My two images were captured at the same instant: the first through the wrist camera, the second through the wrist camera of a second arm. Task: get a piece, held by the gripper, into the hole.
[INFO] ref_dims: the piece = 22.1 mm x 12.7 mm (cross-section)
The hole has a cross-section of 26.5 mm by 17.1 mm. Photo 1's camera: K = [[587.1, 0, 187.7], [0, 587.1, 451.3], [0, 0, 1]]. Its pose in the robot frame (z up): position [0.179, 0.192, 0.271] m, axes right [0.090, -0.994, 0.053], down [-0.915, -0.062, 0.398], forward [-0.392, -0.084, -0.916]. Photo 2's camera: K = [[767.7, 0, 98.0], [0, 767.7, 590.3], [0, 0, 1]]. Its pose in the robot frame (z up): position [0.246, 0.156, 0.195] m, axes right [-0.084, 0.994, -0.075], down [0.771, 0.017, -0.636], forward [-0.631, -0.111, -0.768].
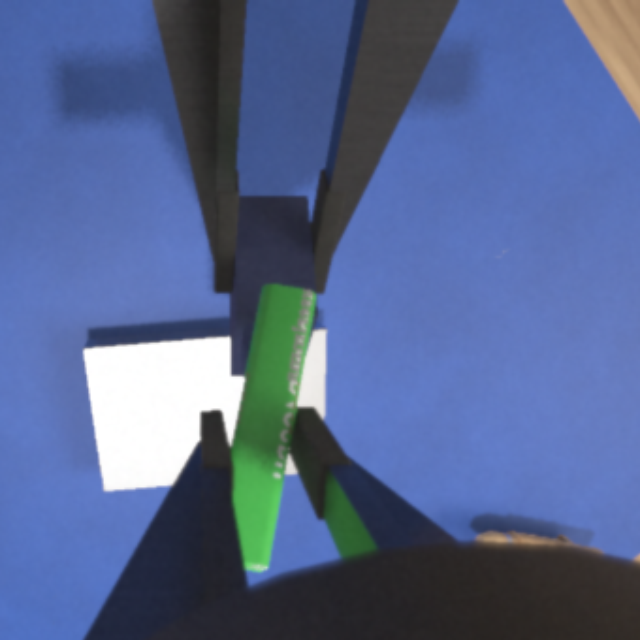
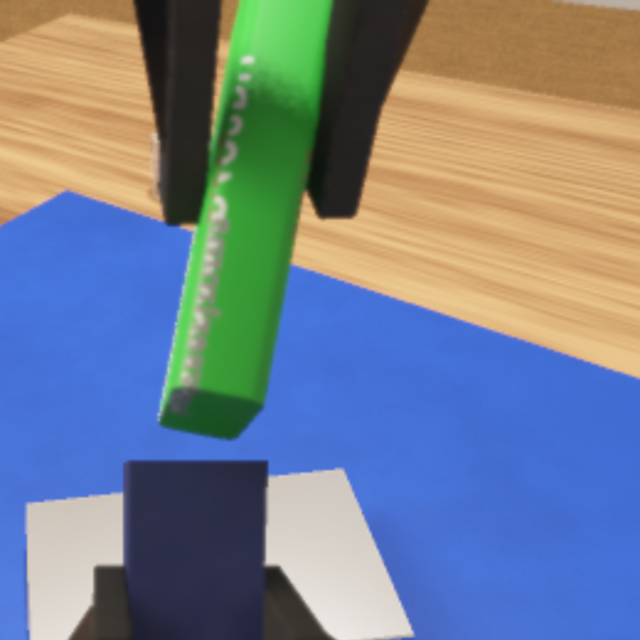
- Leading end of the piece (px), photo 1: (284, 309)
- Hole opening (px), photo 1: (270, 348)
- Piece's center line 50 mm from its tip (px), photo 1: (247, 506)
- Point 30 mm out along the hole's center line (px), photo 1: (274, 441)
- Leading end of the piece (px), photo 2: (206, 416)
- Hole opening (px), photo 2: (187, 461)
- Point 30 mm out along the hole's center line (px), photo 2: (190, 283)
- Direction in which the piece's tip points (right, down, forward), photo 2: [-0.19, 0.98, -0.04]
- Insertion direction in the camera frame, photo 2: [0.00, 0.99, 0.15]
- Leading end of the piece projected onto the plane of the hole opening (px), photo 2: (205, 458)
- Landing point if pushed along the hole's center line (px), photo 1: (283, 290)

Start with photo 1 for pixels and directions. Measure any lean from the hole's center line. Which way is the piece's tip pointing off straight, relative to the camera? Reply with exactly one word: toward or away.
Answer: toward

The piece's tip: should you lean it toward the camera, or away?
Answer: away

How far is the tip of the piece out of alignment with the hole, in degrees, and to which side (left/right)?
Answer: 12 degrees, right

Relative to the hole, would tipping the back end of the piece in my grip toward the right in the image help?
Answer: Yes

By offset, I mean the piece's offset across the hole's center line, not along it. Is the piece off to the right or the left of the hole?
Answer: It's off to the right.

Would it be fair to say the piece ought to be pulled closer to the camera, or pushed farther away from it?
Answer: pushed

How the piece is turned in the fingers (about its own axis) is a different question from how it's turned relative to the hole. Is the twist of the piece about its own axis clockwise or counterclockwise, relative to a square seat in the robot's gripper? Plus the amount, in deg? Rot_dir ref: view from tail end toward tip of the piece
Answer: Counterclockwise, 2 deg

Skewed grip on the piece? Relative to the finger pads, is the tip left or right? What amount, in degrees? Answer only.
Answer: Right, 13 deg

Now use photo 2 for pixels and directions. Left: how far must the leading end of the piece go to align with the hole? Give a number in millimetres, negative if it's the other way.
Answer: 2.9

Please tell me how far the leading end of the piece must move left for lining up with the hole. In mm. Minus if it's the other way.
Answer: 2.9
